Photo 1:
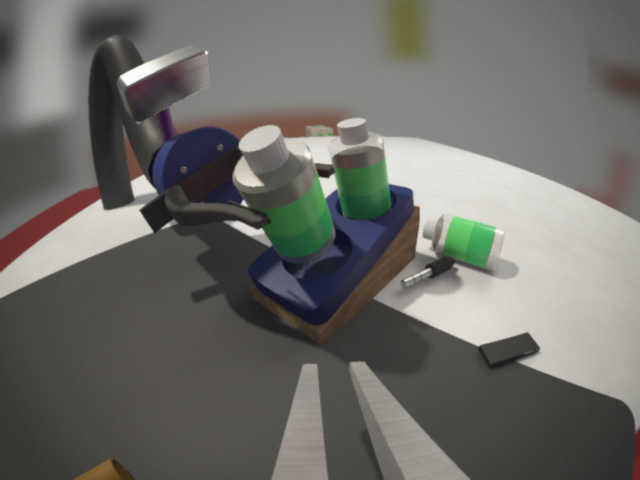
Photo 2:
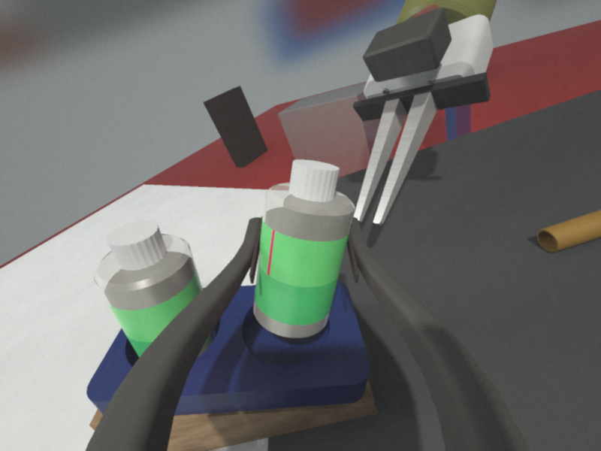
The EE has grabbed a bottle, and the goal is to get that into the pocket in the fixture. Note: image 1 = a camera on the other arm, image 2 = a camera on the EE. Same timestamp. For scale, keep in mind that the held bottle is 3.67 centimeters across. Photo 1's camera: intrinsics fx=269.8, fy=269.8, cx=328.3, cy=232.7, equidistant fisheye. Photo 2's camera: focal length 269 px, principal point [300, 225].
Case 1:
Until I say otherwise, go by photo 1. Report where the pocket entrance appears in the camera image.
[316, 250]
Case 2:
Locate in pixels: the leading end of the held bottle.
[305, 238]
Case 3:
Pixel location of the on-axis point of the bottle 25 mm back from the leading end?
[292, 211]
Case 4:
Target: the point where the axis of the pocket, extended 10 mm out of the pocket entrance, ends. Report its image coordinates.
[312, 238]
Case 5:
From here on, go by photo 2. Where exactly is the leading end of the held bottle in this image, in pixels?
[290, 312]
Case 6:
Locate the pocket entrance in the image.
[286, 322]
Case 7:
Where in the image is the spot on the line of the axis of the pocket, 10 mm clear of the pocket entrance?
[285, 310]
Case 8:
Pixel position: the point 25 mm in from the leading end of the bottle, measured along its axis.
[298, 268]
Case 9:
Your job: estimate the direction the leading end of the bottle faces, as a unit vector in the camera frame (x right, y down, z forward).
[-0.15, 0.91, 0.38]
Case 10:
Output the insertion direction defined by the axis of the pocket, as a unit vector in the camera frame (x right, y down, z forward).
[0.02, 0.84, 0.54]
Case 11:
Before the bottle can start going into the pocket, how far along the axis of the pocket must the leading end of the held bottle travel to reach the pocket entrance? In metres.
0.012 m
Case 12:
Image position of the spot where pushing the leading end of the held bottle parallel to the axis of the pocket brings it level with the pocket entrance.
[291, 327]
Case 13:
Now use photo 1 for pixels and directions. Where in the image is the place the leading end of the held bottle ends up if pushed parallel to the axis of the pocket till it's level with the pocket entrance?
[310, 252]
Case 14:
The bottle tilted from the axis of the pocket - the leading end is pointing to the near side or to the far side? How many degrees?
13.7 deg to the far side
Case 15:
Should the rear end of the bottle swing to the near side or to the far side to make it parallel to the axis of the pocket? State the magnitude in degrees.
13.7 deg to the far side
